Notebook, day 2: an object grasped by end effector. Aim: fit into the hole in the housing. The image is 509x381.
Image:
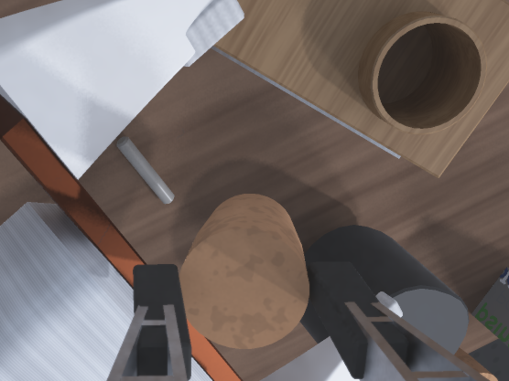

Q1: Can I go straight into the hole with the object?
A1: Not yet. Tilt the object's tail end 11 degrees right, pivoting on its leading end. Shift the object 43.3 mm right and 31.6 mm toward the top of the picture. Then slide it straight in.
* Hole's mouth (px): (429, 77)
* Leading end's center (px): (249, 236)
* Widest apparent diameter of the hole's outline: 112 px
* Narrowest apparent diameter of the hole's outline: 95 px
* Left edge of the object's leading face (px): (205, 233)
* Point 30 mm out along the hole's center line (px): (482, 100)
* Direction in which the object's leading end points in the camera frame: [0.17, -0.41, 0.90]
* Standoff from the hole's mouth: 21.0 mm
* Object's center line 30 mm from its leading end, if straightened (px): (272, 289)
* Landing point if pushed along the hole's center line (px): (237, 207)
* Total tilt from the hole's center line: 11 degrees
